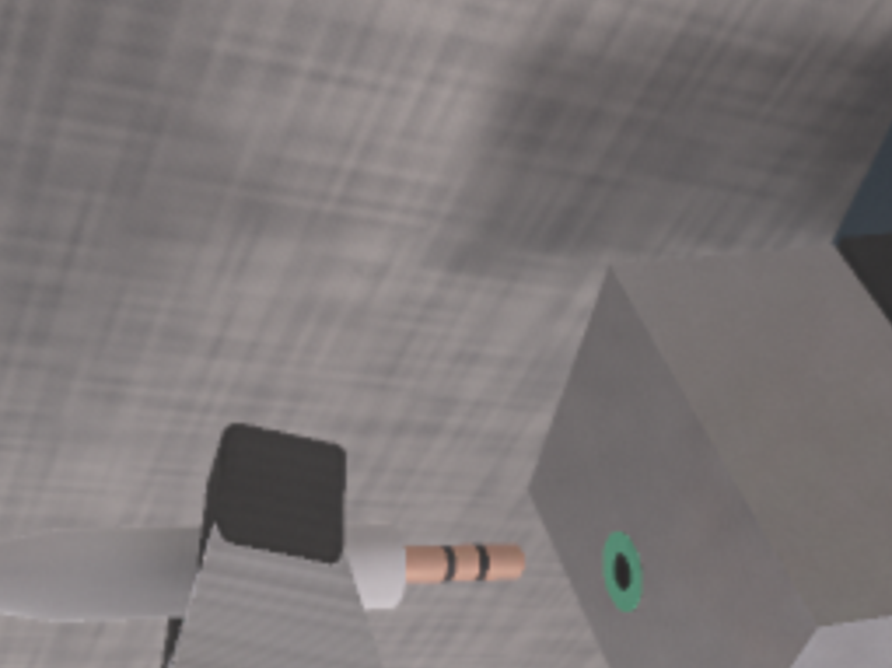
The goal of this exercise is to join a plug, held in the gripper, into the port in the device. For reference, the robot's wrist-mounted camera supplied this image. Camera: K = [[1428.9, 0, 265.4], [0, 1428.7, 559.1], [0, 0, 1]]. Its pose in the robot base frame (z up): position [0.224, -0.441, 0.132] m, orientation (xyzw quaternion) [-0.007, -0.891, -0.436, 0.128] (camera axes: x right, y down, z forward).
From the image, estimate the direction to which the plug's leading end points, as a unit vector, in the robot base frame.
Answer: [-0.99, 0.14, 0.01]
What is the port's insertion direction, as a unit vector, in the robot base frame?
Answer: [-1.00, 0.00, 0.00]
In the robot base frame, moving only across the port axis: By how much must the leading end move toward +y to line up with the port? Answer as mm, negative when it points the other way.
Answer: 1.6
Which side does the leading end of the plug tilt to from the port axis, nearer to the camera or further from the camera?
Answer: further
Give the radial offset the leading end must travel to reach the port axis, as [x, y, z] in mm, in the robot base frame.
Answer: [0.0, 1.6, 1.8]
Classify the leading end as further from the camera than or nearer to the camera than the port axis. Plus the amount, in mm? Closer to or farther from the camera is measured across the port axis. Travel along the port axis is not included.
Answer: 0.3 mm nearer
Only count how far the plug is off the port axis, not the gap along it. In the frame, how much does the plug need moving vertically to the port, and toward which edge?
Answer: 2.4 mm, toward the bottom edge
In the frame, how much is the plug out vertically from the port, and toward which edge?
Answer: 2.4 mm, toward the top edge
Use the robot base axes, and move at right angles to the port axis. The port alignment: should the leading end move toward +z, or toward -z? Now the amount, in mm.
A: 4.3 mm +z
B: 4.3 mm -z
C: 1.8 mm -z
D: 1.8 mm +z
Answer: D
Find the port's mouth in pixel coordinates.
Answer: (622, 571)
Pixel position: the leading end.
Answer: (519, 560)
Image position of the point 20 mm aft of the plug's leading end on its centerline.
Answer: (329, 567)
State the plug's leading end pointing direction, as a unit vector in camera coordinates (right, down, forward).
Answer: [0.94, -0.03, 0.33]
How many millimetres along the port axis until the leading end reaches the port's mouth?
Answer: 10.9 mm
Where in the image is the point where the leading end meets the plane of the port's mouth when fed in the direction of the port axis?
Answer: (620, 547)
